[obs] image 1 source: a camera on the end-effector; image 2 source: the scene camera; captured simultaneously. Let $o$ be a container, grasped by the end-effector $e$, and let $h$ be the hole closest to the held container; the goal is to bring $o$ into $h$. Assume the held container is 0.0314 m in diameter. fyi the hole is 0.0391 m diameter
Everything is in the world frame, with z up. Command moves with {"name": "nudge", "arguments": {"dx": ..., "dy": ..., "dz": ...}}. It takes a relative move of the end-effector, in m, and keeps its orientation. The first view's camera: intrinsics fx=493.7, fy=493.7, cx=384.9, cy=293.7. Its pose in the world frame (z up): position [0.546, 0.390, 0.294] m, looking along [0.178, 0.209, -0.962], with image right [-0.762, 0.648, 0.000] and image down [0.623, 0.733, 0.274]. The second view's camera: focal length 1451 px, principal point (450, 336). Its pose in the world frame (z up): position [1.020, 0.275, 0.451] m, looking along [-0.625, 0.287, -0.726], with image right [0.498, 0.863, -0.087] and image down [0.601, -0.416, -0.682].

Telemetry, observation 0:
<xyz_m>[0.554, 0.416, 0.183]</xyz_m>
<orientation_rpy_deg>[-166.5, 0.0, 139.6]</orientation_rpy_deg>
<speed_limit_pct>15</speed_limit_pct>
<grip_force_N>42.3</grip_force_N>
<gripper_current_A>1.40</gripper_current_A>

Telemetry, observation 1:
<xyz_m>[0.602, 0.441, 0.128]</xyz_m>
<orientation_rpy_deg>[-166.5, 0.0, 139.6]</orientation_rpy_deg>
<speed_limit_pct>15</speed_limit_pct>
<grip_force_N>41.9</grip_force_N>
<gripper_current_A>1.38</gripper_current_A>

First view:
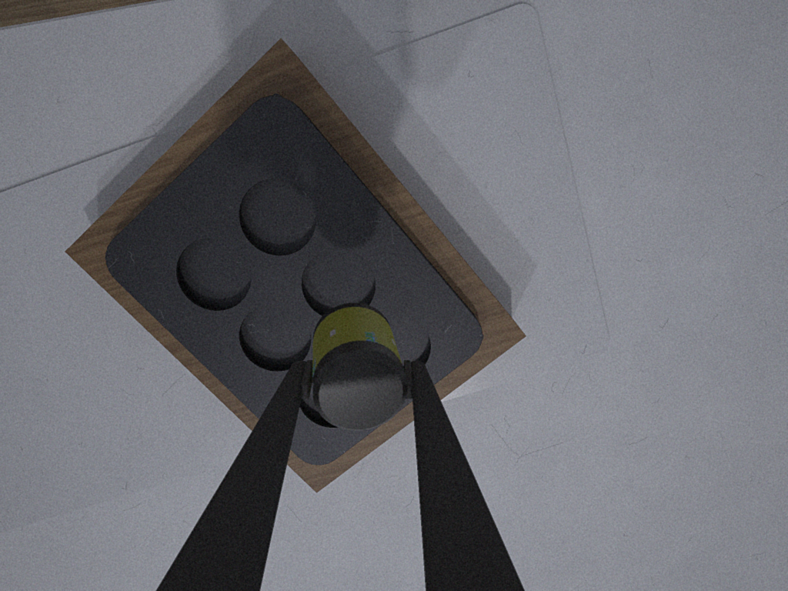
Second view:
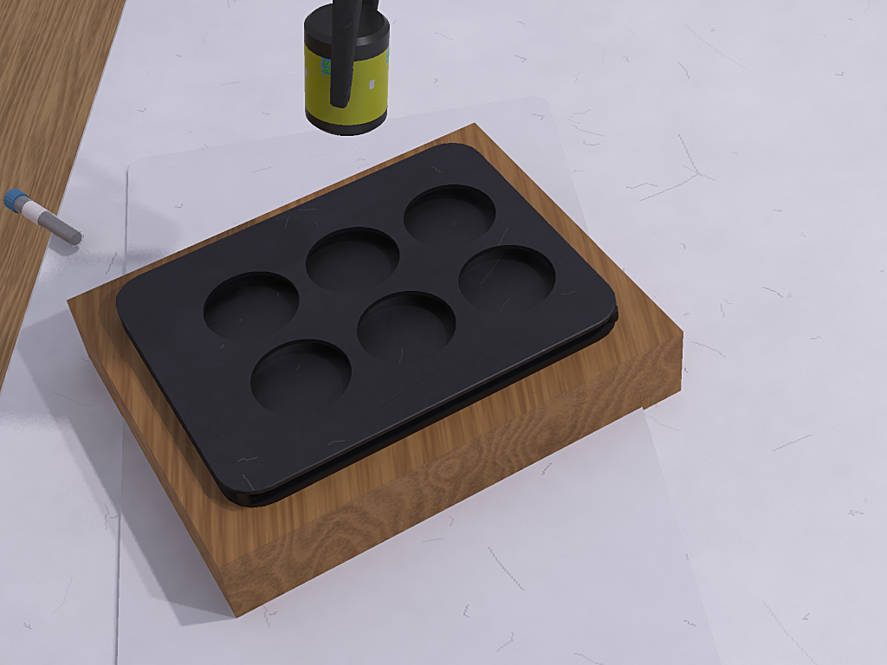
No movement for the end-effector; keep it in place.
{"name": "nudge", "arguments": {"dx": 0.000, "dy": 0.000, "dz": 0.000}}

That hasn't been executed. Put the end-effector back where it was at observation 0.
{"name": "nudge", "arguments": {"dx": -0.048, "dy": -0.025, "dz": 0.055}}
